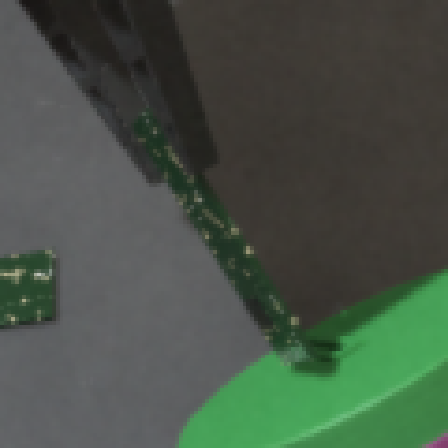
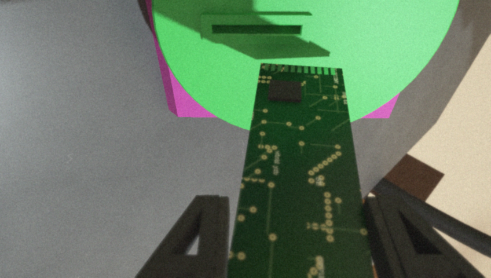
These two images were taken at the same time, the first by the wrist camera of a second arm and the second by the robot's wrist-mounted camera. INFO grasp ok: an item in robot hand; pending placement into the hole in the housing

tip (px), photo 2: [300, 67]
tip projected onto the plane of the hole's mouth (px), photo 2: [299, 62]
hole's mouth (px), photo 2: [256, 30]
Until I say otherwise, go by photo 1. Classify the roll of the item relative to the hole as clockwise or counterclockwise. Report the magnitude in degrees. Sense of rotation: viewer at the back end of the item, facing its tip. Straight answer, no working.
0°
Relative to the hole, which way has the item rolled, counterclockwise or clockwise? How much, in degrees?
0°
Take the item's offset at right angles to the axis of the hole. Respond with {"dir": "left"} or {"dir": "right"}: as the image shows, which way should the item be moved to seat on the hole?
{"dir": "right"}
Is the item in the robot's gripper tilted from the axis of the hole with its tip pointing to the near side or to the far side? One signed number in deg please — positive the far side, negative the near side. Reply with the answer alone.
-6
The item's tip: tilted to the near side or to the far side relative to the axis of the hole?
near side
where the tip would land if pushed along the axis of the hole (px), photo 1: [307, 372]
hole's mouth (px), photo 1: [324, 344]
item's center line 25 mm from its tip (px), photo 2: [300, 122]
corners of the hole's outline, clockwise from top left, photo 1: [300, 344], [309, 338], [348, 344], [339, 350]
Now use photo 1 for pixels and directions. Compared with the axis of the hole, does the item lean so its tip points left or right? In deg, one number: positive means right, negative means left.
4
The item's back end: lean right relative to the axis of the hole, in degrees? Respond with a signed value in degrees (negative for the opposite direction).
-4
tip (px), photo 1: [301, 361]
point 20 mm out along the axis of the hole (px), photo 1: [284, 270]
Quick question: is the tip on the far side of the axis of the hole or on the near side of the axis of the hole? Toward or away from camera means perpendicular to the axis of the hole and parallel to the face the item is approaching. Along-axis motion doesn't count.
near side
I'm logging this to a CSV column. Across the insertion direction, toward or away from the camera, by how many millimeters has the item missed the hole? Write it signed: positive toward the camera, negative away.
16
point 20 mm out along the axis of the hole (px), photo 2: [258, 66]
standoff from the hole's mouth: 3 mm
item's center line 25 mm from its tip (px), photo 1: [241, 267]
